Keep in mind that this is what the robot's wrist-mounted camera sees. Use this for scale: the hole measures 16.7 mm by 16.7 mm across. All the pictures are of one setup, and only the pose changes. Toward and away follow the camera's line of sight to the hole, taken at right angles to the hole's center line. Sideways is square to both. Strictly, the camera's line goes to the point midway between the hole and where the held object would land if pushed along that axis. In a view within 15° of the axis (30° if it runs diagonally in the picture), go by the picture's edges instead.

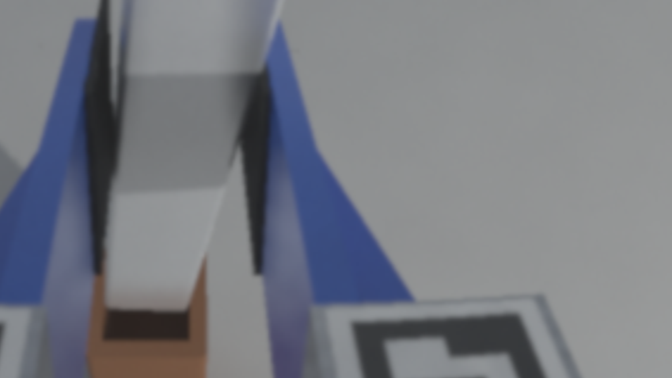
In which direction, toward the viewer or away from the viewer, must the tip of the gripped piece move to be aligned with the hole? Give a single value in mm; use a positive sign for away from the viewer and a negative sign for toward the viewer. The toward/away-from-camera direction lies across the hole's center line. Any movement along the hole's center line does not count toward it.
-0.5
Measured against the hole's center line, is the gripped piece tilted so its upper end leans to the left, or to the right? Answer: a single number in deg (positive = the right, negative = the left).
4
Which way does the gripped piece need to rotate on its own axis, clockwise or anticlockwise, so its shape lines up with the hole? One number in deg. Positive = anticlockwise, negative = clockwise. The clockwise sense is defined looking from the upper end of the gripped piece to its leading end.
0
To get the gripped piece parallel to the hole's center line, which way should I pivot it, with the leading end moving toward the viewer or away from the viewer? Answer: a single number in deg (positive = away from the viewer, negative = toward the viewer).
-9
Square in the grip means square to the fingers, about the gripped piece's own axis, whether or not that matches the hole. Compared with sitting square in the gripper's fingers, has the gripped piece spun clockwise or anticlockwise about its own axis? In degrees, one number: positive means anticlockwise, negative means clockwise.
0
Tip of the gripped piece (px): (146, 270)
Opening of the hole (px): (146, 302)

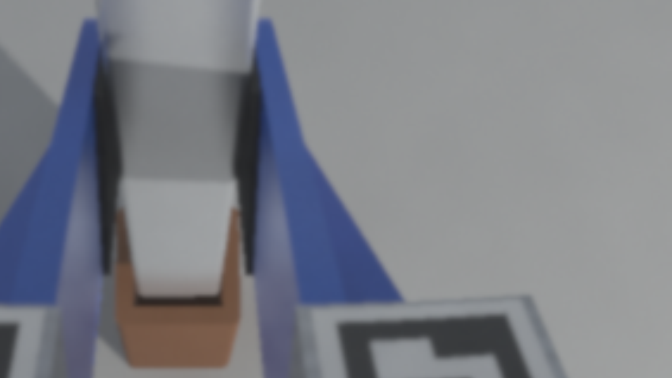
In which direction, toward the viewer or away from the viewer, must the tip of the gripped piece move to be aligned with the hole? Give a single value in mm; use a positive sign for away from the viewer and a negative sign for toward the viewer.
0.0
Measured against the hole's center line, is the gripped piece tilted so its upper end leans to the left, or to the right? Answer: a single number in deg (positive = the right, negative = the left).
0
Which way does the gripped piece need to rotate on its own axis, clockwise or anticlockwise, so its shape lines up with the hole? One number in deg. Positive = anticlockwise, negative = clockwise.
0
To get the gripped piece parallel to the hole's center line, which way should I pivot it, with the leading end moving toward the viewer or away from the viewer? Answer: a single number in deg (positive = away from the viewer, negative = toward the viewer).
0
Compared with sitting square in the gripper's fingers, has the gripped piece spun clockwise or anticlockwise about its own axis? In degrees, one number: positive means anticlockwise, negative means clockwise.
0
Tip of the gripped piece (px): (177, 256)
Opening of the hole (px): (177, 264)

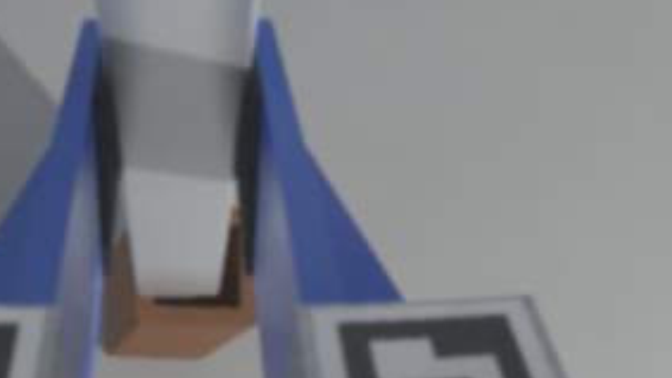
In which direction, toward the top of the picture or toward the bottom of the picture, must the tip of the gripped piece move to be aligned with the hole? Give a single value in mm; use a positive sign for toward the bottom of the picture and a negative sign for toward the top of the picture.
0.4
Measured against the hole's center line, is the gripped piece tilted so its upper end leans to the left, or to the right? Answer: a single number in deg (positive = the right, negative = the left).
-11
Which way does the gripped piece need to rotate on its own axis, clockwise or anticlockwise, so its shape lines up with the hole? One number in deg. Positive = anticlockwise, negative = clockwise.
0
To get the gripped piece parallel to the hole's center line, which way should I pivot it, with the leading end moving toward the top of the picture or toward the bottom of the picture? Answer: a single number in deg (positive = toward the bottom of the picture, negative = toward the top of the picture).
-3
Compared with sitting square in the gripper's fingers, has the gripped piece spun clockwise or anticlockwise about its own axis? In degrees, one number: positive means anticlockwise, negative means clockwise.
0
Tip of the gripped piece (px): (177, 256)
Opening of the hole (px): (198, 264)

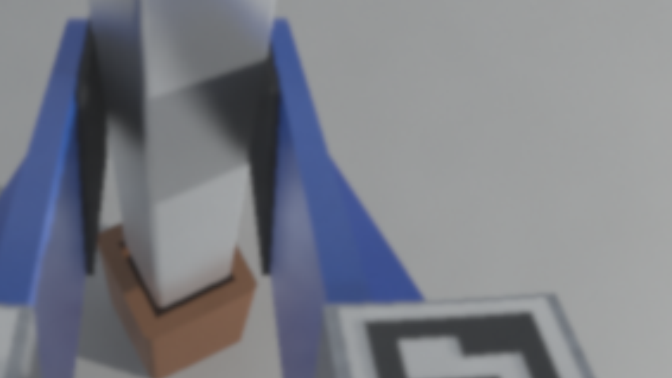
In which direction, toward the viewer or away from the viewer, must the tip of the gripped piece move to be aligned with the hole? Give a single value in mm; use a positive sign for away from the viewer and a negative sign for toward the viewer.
0.4
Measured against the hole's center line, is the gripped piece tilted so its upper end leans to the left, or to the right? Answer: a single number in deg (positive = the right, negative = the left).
0
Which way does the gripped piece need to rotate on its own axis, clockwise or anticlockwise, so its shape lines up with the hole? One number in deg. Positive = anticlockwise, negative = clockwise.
0
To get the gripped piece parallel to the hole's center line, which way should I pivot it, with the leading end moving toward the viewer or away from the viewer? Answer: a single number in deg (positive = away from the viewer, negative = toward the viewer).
0
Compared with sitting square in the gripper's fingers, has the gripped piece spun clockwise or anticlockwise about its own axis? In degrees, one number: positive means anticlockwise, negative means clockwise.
27
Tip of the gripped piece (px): (177, 256)
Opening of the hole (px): (176, 261)

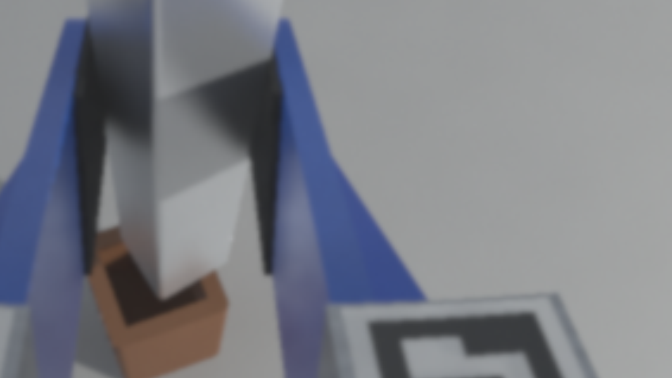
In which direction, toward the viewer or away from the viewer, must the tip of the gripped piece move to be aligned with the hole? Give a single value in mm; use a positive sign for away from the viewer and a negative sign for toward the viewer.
-2.5
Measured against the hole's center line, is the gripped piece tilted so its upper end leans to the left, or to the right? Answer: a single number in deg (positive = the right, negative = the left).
1
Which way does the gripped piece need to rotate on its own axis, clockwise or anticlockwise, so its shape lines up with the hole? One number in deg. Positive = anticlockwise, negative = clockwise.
-11
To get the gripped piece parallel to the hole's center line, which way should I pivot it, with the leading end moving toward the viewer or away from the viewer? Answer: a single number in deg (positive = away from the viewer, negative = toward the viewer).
-2
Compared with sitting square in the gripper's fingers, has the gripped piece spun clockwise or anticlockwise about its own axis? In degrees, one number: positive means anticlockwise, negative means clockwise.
31
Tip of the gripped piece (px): (174, 247)
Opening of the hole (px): (152, 274)

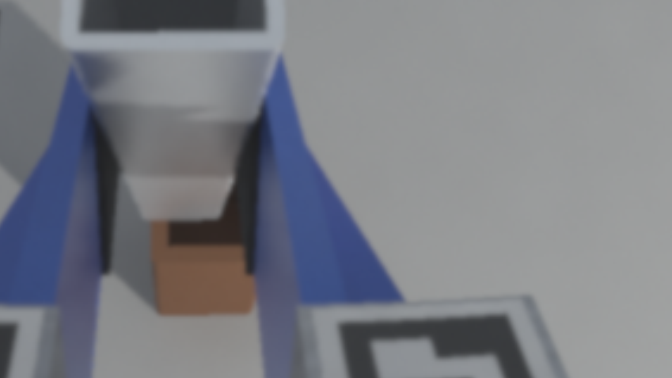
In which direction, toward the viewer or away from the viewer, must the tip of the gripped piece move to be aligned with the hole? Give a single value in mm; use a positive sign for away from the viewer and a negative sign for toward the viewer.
-0.2
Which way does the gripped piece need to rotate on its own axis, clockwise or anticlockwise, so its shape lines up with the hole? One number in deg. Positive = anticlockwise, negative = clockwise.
1
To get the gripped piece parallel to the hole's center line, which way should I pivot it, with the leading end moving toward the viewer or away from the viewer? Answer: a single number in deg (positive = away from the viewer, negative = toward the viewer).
-14
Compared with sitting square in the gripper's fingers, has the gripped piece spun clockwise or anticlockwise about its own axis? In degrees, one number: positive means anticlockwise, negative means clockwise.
0
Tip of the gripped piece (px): (180, 180)
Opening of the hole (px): (208, 207)

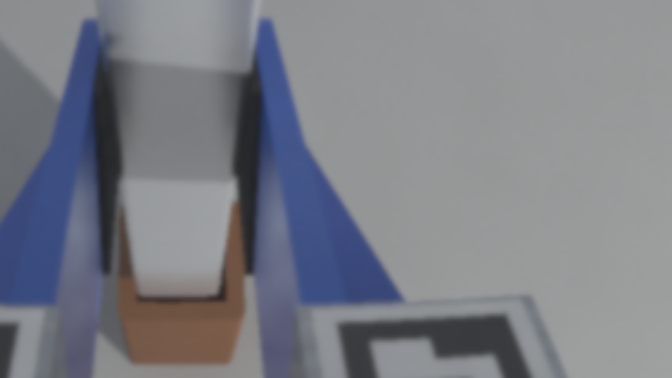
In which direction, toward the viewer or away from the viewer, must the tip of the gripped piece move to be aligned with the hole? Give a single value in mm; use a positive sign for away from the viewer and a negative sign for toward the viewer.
0.3
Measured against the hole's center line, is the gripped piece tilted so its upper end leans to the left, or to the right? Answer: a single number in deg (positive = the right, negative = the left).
0
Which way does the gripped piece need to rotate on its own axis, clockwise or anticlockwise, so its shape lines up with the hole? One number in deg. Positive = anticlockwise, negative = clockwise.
0
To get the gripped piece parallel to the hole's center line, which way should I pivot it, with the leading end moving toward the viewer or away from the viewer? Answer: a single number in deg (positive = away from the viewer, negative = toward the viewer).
0
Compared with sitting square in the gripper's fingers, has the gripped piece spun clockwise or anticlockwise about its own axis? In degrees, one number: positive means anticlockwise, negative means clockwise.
0
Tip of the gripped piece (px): (177, 256)
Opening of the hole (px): (181, 259)

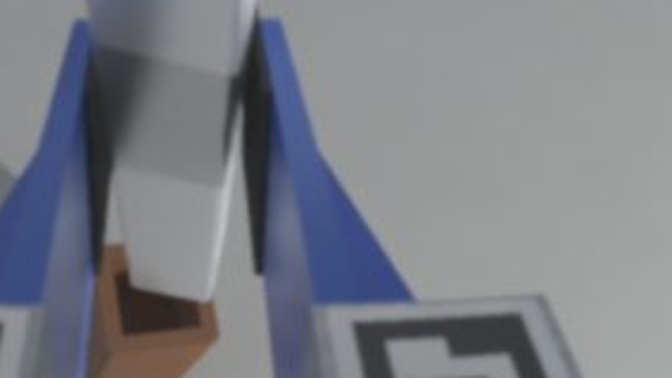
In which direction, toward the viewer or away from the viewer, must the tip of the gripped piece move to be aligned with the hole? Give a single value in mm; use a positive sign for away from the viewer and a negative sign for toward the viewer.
-0.1
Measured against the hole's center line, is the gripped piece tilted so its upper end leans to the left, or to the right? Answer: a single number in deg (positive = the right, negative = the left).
-8
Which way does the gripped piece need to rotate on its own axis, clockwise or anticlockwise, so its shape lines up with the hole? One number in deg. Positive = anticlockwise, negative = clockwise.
22
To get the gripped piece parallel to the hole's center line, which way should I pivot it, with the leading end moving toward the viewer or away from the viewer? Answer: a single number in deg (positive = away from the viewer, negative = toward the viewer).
-6
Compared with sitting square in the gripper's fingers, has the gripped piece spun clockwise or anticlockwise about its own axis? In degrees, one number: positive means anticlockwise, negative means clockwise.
-12
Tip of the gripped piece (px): (178, 256)
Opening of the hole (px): (156, 293)
